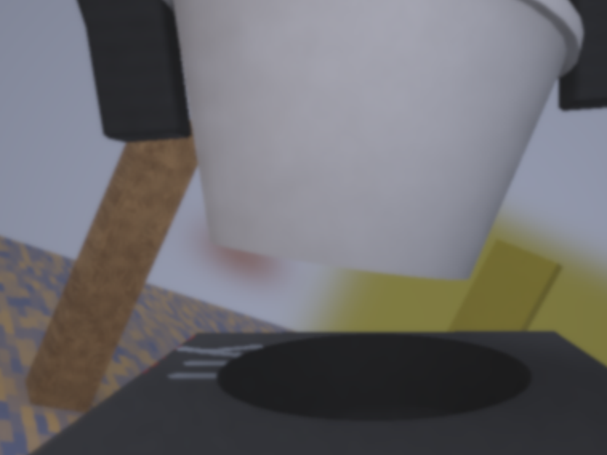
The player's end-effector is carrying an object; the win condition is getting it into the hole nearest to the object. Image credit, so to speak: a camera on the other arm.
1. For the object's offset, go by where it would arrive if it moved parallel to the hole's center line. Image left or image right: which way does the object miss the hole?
Image left

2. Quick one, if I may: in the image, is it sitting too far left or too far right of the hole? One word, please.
left

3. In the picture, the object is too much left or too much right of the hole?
Too much left

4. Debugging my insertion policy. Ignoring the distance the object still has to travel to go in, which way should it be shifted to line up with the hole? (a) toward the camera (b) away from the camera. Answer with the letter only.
a

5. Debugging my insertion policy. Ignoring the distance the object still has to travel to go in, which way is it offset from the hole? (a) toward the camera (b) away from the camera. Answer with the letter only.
b

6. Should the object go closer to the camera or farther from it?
Closer

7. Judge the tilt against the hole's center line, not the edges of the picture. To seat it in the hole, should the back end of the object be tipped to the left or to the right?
left

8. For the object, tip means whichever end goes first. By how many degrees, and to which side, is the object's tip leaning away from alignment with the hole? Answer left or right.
8.6 degrees, left

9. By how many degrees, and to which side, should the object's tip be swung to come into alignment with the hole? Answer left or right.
8.6 degrees, right

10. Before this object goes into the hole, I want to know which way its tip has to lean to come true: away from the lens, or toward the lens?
Away from the lens

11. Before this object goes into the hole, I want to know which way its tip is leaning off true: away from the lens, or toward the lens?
Toward the lens

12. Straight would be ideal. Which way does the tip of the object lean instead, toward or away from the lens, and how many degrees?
Toward the lens, 2.1°
